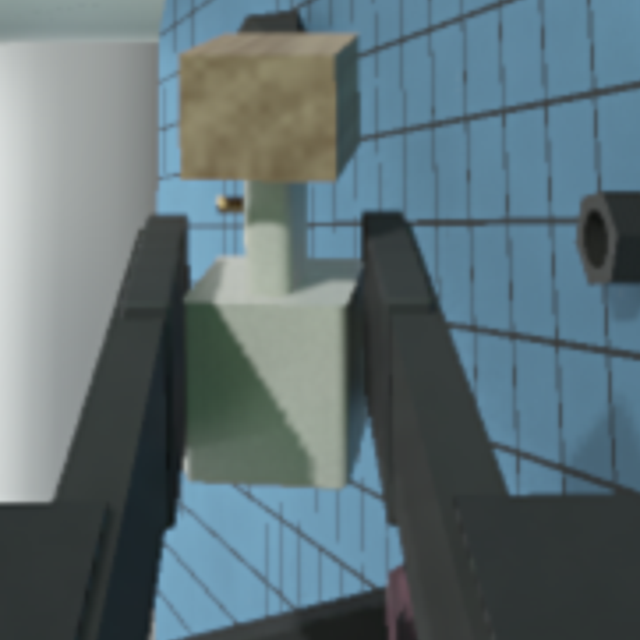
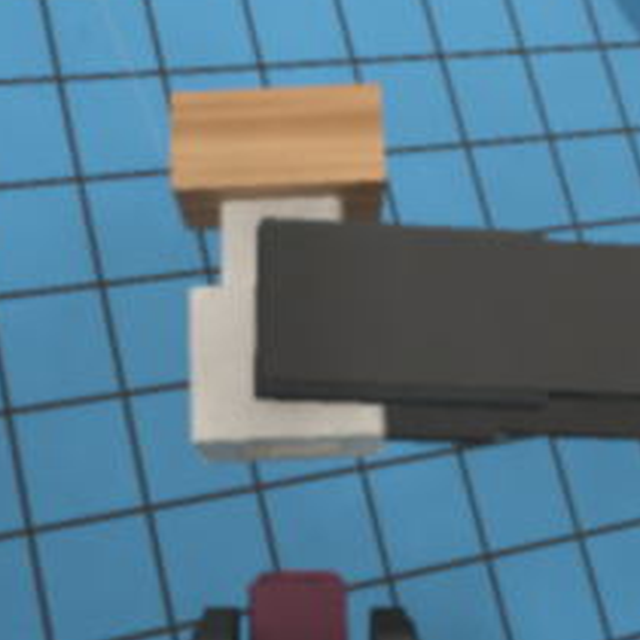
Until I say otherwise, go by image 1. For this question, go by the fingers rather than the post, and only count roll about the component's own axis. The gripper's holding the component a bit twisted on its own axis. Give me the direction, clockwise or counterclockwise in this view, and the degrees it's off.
Clockwise, 9°
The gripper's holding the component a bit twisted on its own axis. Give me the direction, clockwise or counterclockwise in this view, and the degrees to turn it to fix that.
Counterclockwise, 9°
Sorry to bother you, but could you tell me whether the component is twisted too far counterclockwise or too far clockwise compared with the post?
Clockwise
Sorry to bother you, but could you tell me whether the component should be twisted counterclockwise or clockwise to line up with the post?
Counterclockwise
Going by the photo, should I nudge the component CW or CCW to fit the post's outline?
Nudge it 9° CCW.
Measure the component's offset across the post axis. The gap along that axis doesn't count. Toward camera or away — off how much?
1 mm away from the camera.
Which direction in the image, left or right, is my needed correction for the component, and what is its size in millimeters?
Right, 15 mm
